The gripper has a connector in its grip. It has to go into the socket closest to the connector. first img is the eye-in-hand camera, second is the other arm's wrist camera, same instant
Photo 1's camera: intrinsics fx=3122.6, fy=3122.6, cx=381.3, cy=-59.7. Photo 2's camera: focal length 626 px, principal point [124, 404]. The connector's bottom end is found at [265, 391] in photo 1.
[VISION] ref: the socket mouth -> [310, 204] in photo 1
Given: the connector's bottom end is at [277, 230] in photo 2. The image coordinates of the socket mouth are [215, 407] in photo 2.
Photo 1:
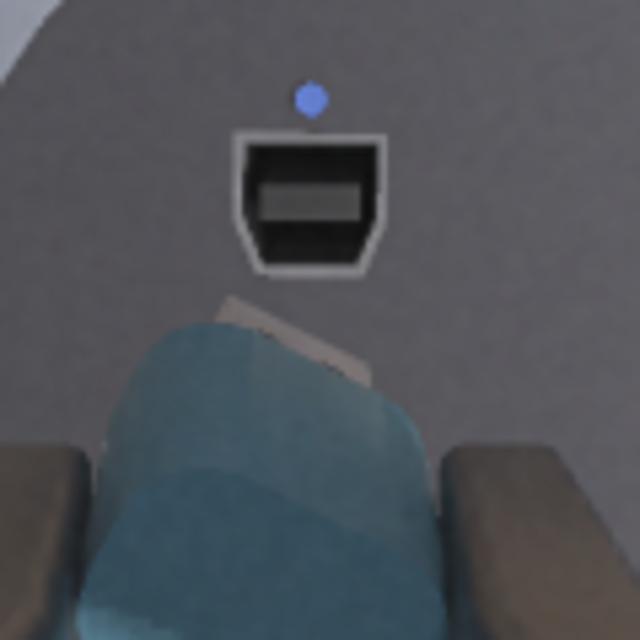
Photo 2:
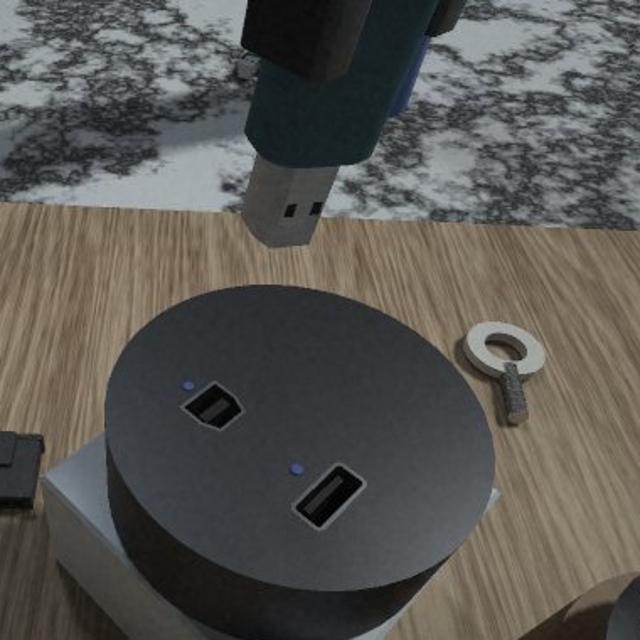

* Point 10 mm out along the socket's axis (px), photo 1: [300, 224]
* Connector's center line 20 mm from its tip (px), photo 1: [265, 503]
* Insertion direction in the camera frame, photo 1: [0.04, -0.03, 1.00]
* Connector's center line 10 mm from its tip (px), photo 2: [301, 160]
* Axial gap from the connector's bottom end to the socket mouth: 41.2 mm
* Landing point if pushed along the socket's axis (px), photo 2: [234, 421]
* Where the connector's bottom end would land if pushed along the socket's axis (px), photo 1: [312, 277]
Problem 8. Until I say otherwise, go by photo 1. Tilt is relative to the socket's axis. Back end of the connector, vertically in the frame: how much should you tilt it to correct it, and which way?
4.0°, up
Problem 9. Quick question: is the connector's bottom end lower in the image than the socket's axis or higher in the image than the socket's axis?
Lower
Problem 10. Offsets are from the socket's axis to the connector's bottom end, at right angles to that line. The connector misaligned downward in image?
Yes
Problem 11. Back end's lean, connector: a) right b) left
a
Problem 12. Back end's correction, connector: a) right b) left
b
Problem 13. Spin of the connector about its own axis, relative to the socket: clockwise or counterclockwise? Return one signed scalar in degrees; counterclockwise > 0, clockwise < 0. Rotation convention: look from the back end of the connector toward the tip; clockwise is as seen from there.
-26.9
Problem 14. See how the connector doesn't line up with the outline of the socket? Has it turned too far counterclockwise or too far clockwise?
clockwise
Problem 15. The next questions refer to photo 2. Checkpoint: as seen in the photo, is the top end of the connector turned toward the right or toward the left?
right
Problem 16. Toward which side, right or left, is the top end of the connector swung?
right
